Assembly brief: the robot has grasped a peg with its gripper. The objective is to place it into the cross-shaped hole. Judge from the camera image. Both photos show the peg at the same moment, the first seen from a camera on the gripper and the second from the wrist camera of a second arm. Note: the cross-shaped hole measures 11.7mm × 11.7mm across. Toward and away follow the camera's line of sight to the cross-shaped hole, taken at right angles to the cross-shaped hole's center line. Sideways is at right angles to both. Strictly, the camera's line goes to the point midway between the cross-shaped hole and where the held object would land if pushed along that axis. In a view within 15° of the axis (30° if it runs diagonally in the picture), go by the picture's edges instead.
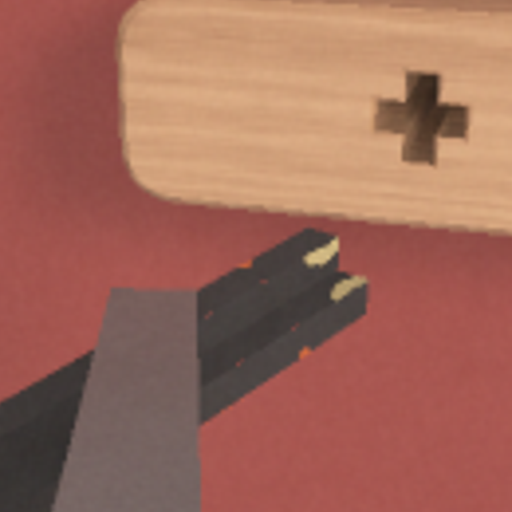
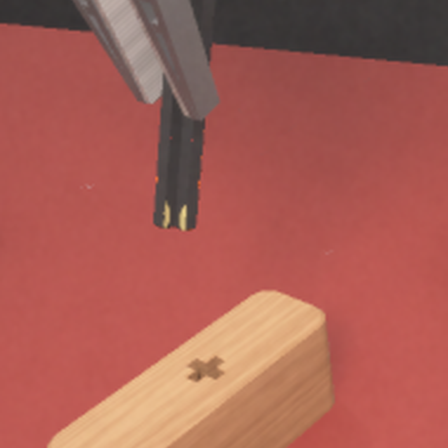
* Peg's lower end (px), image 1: (324, 280)
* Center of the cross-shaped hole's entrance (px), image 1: (419, 120)
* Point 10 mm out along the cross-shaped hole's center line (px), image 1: (404, 146)
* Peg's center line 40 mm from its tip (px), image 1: (76, 434)
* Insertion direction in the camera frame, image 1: [0.30, -0.51, 0.81]
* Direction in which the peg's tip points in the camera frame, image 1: [0.59, -0.42, 0.69]
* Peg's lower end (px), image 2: (175, 225)
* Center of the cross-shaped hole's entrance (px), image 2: (205, 367)
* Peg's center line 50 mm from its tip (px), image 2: (190, 23)
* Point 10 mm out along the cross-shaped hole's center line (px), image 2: (199, 339)
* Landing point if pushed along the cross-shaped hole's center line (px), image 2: (202, 360)
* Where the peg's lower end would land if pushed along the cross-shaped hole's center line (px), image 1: (404, 141)

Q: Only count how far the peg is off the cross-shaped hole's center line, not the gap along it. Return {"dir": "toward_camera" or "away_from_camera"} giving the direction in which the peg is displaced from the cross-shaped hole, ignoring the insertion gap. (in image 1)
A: {"dir": "away_from_camera"}

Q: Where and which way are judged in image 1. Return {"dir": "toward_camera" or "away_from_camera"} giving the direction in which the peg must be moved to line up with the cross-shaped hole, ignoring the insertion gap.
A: {"dir": "toward_camera"}

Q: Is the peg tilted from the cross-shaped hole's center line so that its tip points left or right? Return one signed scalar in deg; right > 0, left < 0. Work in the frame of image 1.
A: 17

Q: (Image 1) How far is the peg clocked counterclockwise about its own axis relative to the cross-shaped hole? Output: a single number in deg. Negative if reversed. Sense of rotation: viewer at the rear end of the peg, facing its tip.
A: -2
